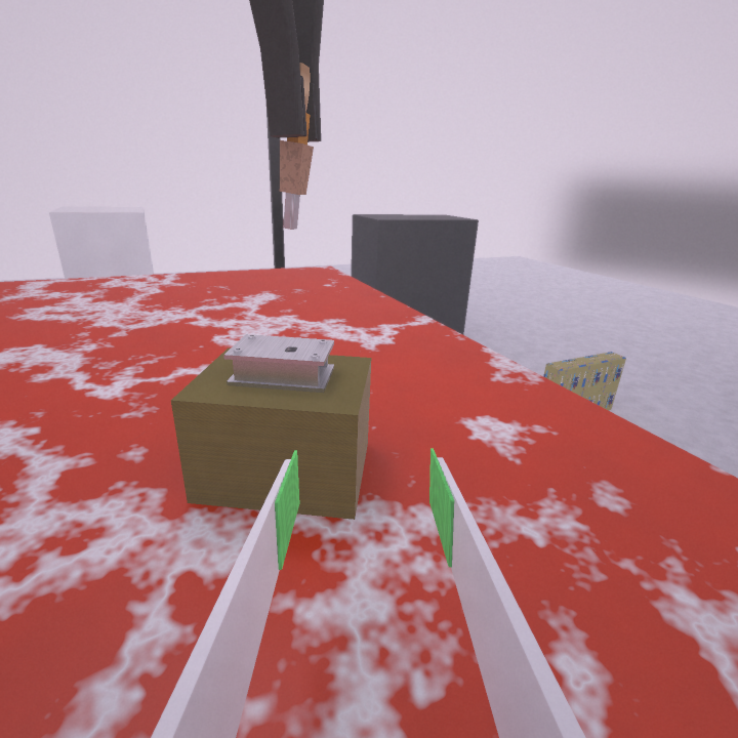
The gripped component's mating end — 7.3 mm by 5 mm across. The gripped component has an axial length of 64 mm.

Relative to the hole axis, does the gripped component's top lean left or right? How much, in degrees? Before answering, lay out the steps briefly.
Tip at (290, 228)
50 mm back along its center line: (300, 104)
If it were straight, that would be at (286, 102)
The difference has a component of 14.4 px right
At about 2.44 px/mm, that's 14.4 / 2.44 = 5.9 mm
Its top leans asin(5.9 / 50) = 7° that way, so its tip points left
Answer: 7° right
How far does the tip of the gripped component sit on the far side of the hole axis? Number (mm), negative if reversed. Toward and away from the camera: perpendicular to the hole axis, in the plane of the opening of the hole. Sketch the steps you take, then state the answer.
Tip at (290, 228), hole at (291, 349)
Gap along the axis ≈ 63.8 mm
Pushed straight in, it lands at (294, 356)
Its miss has a component of 7.3 px toward the camera
Scale that way ≈ 0.69 px/mm
Offset = 7.3 / 0.69 = 10.6 mm
Answer: -10.6
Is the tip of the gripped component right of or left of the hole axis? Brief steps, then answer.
Tip at (290, 228), hole at (291, 349)
Gap along the axis ≈ 63.8 mm
Pushed straight in, it lands at (294, 356)
Its miss has a component of 2.9 px right
Scale that way ≈ 1.91 px/mm
Offset = 2.9 / 1.91 = 1.5 mm
Answer: right
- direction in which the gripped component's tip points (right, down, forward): [-0.15, 0.91, 0.39]
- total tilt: 7°
